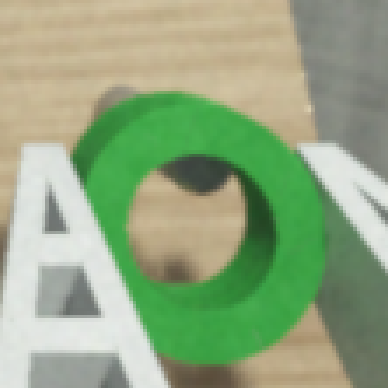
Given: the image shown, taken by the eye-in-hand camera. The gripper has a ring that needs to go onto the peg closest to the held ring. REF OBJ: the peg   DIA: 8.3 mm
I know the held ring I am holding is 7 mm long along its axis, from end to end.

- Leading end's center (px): [174, 210]
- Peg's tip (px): [200, 159]
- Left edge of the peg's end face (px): [172, 158]
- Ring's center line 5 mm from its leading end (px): [194, 225]
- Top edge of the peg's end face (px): [197, 131]
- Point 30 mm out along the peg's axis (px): [310, 224]
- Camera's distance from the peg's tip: 14.2 cm
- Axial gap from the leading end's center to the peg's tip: 2.2 mm
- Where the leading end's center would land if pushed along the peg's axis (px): [168, 206]
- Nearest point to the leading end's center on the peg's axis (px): [206, 163]
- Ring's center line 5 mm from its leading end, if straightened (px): [188, 221]
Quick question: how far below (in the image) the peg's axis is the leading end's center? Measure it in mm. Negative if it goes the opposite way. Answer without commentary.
5.2
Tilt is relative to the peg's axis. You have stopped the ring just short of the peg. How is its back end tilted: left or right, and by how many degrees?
Right, 7.6°
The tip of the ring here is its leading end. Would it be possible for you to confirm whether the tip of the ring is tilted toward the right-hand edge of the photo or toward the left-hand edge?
It is tilted toward the left-hand edge.
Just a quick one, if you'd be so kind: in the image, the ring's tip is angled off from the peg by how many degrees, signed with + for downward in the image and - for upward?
-4.9°
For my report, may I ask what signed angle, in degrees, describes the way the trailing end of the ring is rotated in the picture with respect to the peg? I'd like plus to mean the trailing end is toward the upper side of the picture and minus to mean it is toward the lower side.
-4.9°
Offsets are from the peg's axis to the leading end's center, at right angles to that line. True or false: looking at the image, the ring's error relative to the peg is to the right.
False
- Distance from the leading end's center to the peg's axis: 6.6 mm
